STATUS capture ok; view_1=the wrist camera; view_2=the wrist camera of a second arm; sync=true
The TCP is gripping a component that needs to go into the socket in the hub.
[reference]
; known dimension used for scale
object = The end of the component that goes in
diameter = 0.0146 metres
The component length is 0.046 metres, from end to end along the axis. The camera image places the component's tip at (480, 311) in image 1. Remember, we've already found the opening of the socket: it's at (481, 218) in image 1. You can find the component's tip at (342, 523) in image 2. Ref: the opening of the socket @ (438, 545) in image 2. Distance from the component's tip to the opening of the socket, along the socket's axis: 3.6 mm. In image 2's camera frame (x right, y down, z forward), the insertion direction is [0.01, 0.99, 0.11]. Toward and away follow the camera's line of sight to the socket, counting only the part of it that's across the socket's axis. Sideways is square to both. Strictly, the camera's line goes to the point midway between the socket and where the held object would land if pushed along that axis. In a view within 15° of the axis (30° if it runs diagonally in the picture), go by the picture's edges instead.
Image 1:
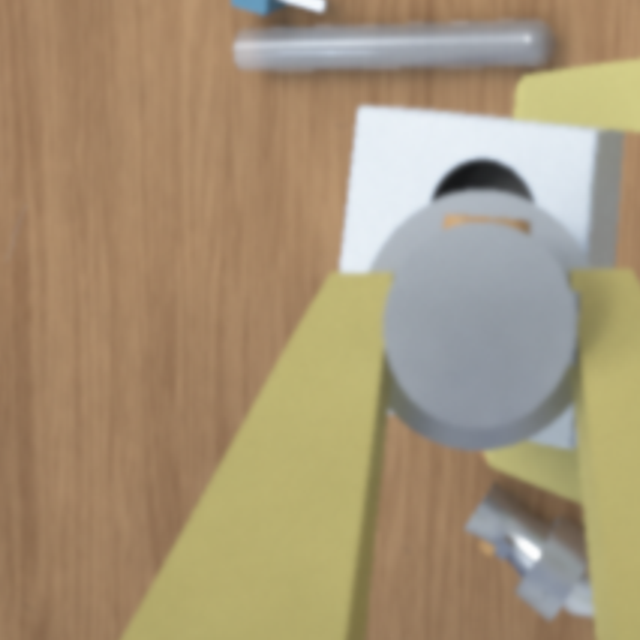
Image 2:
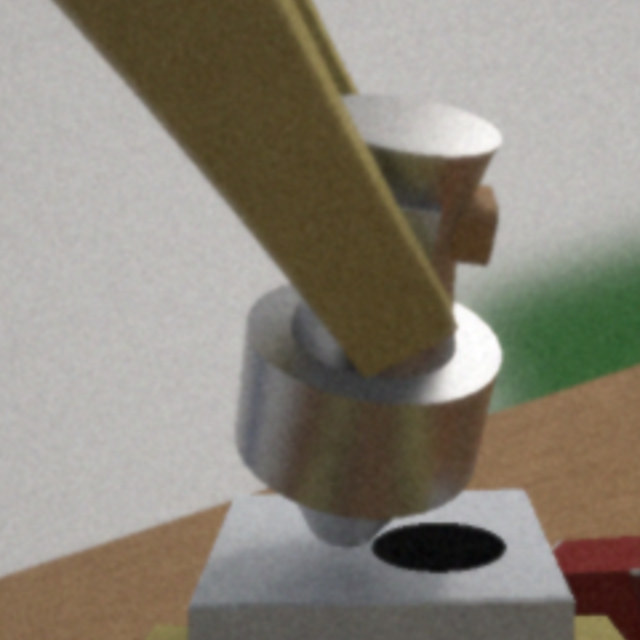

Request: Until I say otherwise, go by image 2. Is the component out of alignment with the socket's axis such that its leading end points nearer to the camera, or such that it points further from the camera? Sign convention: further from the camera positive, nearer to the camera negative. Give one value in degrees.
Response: 19
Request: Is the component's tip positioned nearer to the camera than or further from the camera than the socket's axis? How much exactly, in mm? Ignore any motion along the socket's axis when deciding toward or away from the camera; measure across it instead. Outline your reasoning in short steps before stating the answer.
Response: Image 2: leading end at (342, 523), socket at (438, 545)
Image 1: leading end at (480, 311), socket at (481, 218)
Let g be the gap along the axis, d the offset away from image 2's camera, and s the offset to the right in image 2
s ≈ -10.7 mm
In image 2 it looks 2.4 mm out along the axis: 0.93 g + 0.36 d + 0.02 s = 2.4
In image 1 it looks 2.4 mm out along the axis: 0.35 g + 0.89 d - 0.3 s = 2.4
Solving: g = 3.7 mm, d = -2.4 mm
=> Nearer, 2.4 mm
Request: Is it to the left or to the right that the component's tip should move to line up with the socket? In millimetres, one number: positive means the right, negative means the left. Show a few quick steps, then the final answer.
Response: Leading end at (342, 523), socket at (438, 545)
Gap along the axis ≈ 3.6 mm
Pushed straight in, it lands at (343, 555)
Its miss has a component of 95.6 px to the left
Scale that way ≈ 8.97 px/mm
Offset = 95.6 / 8.97 = 10.7 mm
=> 10.7
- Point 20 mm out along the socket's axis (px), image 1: (422, 231)
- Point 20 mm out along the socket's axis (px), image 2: (437, 371)
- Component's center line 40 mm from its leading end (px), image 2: (399, 185)
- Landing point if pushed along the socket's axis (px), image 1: (490, 306)
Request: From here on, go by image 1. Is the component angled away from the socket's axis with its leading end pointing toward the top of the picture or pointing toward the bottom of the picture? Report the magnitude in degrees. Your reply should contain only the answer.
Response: Down, 1 deg
